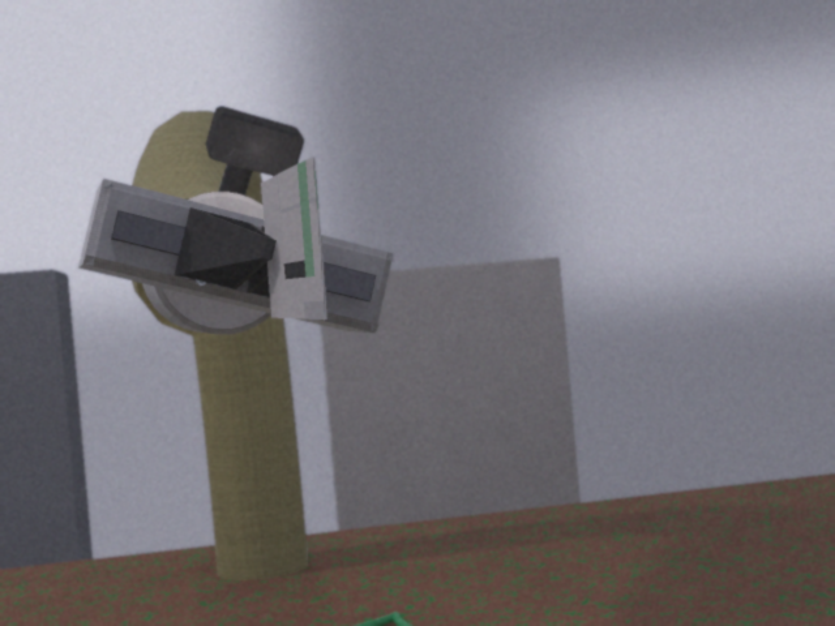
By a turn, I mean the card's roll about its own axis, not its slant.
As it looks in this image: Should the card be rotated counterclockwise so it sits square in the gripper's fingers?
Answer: No

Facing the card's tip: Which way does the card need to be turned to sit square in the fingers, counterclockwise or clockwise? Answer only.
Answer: Clockwise

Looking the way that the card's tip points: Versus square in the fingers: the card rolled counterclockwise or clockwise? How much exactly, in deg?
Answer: Clockwise, 18°
